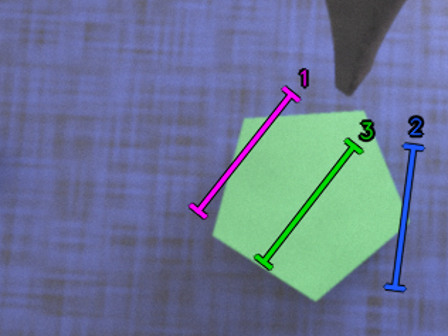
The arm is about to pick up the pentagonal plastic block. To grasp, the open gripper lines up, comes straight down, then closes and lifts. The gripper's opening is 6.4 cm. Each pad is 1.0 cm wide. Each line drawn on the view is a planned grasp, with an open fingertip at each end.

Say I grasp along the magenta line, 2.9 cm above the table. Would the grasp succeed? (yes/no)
no
